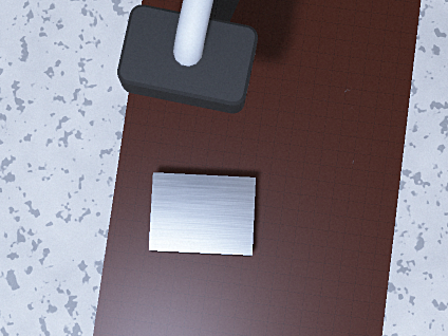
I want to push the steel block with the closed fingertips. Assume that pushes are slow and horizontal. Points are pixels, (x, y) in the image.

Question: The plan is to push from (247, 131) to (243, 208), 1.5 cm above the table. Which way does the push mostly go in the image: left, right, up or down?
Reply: down

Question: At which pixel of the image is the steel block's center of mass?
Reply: (202, 215)

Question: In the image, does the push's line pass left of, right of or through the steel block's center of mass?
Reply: Right of it

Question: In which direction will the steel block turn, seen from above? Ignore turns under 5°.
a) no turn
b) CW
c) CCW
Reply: b
